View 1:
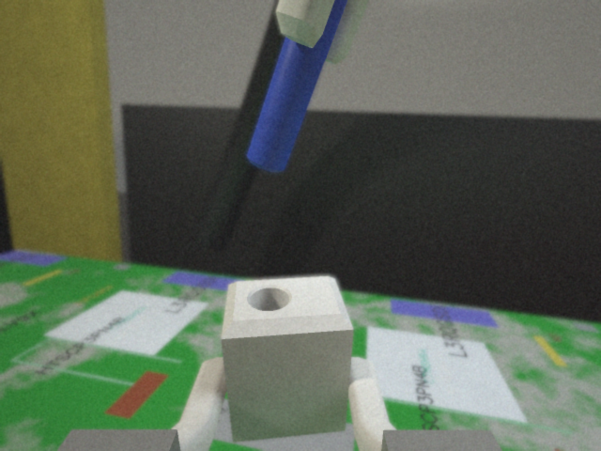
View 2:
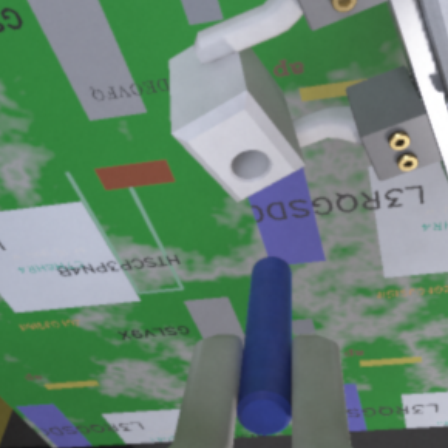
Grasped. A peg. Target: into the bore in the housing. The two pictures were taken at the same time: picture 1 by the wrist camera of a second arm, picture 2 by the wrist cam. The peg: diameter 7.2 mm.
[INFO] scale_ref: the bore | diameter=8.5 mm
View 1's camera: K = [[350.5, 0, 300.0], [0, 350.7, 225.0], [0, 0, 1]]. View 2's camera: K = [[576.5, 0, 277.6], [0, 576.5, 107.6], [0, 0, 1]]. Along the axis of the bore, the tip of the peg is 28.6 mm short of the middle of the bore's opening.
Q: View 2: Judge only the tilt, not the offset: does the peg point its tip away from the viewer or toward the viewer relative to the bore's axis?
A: Away
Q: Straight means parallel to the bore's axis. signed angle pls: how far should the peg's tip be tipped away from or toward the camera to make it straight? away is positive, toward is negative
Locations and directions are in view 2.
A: -19.5°
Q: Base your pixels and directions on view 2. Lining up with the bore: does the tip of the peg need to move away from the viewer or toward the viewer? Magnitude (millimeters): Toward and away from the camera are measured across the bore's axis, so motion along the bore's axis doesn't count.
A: 0 mm
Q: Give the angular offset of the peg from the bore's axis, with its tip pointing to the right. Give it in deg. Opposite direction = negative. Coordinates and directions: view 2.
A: 8.1
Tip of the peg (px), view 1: x=264, y=165
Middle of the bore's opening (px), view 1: x=269, y=297
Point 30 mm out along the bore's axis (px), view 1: x=263, y=158
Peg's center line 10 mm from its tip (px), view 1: x=283, y=111
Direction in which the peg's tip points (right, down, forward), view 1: [-0.36, 0.87, 0.35]
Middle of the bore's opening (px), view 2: x=250, y=166
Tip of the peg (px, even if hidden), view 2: x=271, y=271
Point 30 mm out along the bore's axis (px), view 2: x=272, y=278
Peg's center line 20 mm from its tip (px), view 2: x=267, y=351
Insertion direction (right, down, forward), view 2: [-0.17, -0.59, 0.79]
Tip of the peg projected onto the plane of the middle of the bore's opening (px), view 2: x=251, y=165
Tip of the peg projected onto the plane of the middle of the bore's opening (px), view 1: x=269, y=297
